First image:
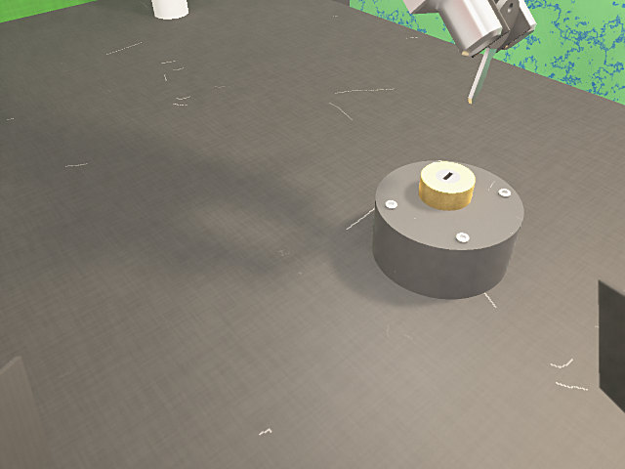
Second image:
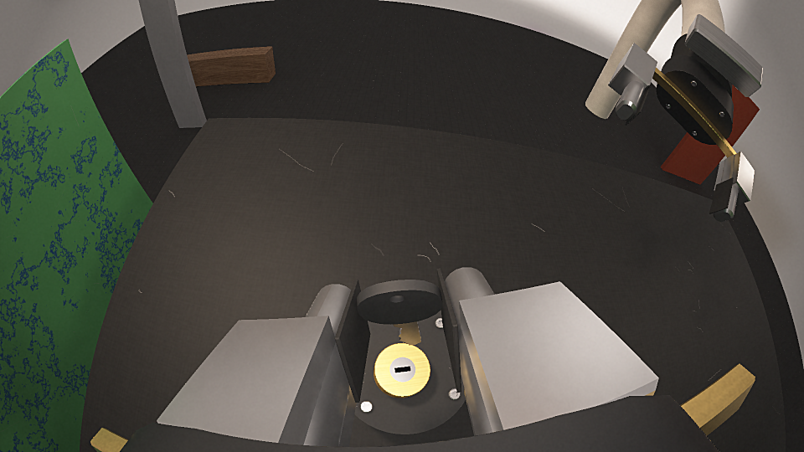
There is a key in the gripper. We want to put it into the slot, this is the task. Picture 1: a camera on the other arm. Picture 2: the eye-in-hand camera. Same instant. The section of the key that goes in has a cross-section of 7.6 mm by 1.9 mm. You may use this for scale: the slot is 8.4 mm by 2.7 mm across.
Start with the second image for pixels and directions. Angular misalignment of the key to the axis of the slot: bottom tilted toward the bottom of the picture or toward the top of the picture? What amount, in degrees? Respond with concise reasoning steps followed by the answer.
Bottom at (411, 342)
50 mm back along its center line: (394, 286)
If it were straight, that would be at (442, 295)
The difference has a component of 9.5 px toward the top of the picture
At about 3.83 px/mm, that's 9.5 / 3.83 = 2.5 mm
Its top leans asin(2.5 / 50) = 3° that way, so its bottom points toward the bottom of the picture
So: 3 degrees down
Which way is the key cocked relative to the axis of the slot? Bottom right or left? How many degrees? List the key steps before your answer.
Bottom at (411, 342)
50 mm back along its center line: (394, 286)
If it were straight, that would be at (442, 295)
The difference has a component of 47.1 px left
At about 4.14 px/mm, that's 47.1 / 4.14 = 11.4 mm
Its top leans asin(11.4 / 50) = 13° that way, so its bottom points right
So: 13 degrees right
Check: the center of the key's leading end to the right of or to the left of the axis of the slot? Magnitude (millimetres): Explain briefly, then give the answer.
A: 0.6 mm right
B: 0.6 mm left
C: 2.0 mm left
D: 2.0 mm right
Bottom at (411, 342), slot at (402, 369)
Gap along the axis ≈ 45.2 mm
Pushed straight in, it lands at (398, 361)
Its miss has a component of 3.8 px left
Scale that way ≈ 1.91 px/mm
Offset = 3.8 / 1.91 = 2.0 mm
So: C
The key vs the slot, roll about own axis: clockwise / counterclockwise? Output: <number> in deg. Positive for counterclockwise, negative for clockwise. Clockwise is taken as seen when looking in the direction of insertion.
-3
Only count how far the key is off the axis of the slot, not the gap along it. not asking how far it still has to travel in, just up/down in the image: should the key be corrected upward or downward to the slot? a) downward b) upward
a
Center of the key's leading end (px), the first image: (471, 103)
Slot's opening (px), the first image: (448, 176)
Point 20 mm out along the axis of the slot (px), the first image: (453, 145)
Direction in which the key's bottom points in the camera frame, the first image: [-0.18, 0.81, 0.56]
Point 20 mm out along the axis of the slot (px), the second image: (407, 363)
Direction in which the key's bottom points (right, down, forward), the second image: [0.11, 0.61, 0.78]
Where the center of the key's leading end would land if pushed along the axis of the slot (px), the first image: (456, 178)
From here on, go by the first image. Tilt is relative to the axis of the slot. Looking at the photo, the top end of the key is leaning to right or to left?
right
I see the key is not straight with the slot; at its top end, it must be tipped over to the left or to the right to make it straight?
It must be tipped to the left.
